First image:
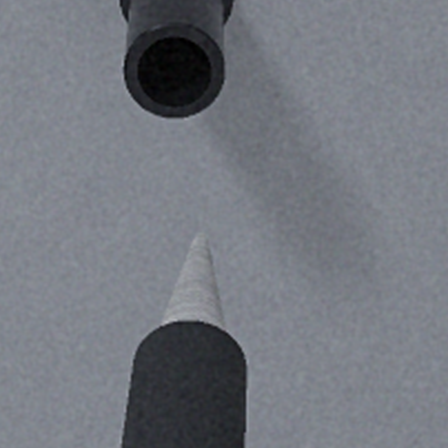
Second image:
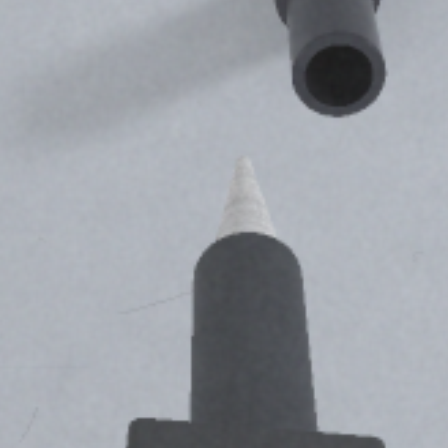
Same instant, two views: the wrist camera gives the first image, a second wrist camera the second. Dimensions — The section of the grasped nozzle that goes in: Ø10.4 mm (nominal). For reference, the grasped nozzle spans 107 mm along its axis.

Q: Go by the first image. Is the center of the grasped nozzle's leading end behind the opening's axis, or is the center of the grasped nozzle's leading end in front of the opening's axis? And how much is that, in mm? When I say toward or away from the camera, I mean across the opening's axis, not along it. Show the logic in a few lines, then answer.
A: The first image: leading end at (200, 240), opening at (174, 72)
The second image: leading end at (243, 162), opening at (339, 76)
Let g be the gap along the axis, d the offset away from the first image's camera, and s the offset to the right in the first image
s ≈ 4.0 mm
In the first image it looks 23.0 mm out along the axis: 0.38 g + 0.93 d - 0.02 s = 23.0
In the second image it looks 10.5 mm out along the axis: 0.44 g - 0.23 d + 0.87 s = 10.5
Solving: g = 23.8 mm, d = 15.1 mm
=> 15.1 mm behind
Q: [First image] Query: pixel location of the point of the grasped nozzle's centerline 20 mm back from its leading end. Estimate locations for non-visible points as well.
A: (194, 313)
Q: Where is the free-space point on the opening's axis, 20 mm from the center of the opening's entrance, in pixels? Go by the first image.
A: (172, 128)
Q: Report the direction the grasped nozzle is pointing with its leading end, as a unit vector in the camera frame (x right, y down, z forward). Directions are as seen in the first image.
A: [0.06, -0.55, 0.84]
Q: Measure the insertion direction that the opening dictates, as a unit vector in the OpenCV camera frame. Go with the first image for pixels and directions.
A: [0.02, -0.55, 0.83]
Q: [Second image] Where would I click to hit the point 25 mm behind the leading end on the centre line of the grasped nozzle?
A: (246, 247)
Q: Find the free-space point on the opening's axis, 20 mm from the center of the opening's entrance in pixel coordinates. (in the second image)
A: (347, 134)
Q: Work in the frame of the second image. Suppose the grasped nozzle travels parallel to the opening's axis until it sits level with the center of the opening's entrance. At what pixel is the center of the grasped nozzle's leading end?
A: (242, 89)
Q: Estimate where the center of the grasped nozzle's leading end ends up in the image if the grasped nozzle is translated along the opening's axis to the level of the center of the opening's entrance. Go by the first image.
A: (200, 165)
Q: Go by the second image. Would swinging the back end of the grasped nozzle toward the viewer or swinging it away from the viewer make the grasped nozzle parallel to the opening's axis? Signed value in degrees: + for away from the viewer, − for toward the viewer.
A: 2
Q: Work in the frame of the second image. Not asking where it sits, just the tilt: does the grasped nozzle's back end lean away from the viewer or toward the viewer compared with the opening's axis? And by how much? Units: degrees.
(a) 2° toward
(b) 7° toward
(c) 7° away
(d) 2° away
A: a
